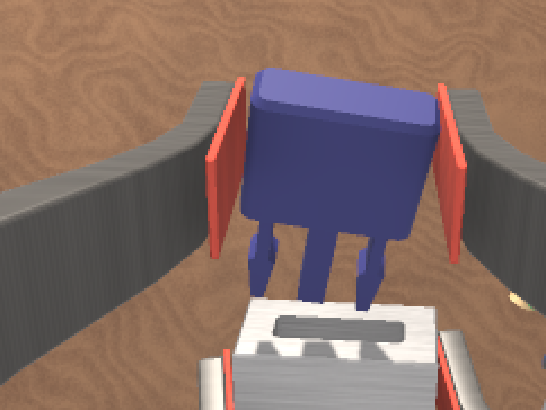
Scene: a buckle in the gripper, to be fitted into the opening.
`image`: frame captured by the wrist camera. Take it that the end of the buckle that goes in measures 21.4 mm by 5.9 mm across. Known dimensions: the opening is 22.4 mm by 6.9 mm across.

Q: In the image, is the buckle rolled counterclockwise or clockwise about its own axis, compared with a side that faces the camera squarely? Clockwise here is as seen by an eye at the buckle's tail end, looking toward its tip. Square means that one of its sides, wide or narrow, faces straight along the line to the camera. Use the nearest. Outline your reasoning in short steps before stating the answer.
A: Across its tip, its midline runs from (252, 282) to (369, 297)
Square to the camera, that would run from (253, 279) to (368, 301)
So it's rolled about 4° counterclockwise
Answer: counterclockwise
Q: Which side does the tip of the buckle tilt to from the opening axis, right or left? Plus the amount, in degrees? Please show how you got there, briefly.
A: Tip at (311, 290)
30 mm back along its center line: (337, 157)
If it were straight, that would be at (312, 117)
The difference has a component of 26.0 px right
At about 6.89 px/mm, that's 26.0 / 6.89 = 3.8 mm
Its tail end leans asin(3.8 / 30) = 7° that way, so its tip points left
Answer: left, 7°
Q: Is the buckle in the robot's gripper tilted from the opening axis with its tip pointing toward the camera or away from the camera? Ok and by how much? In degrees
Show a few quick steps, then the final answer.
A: If it were straight, the buckle would be seen about 59° from end-on
It's seen about 39° from end-on
Its tail end leans 59 - 39 = 20° toward the camera, so its tip points away from the camera
Answer: away, 20°
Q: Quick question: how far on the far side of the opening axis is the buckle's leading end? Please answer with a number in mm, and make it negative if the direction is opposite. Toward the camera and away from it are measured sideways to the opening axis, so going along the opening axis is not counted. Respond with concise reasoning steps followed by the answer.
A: Tip at (311, 290), opening at (339, 329)
Gap along the axis ≈ 9.1 mm
Pushed straight in, it lands at (310, 336)
Its miss has a component of 7.7 px toward the camera
Scale that way ≈ 3.26 px/mm
Offset = 7.7 / 3.26 = 2.4 mm
Answer: -2.4
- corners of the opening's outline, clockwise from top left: (276, 314), (405, 321), (404, 343), (270, 337)
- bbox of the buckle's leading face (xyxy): [250, 268, 369, 312]
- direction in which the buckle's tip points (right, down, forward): [-0.18, 0.69, 0.70]
